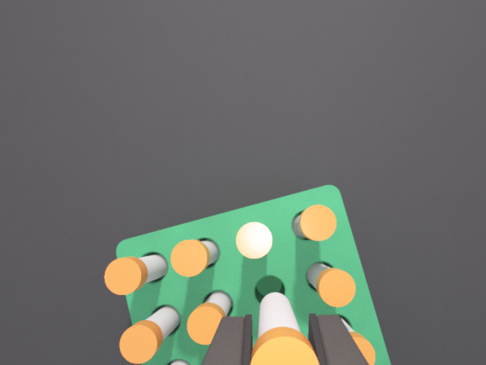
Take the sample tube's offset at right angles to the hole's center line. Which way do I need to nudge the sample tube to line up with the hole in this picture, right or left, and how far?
Left, 1.4 mm
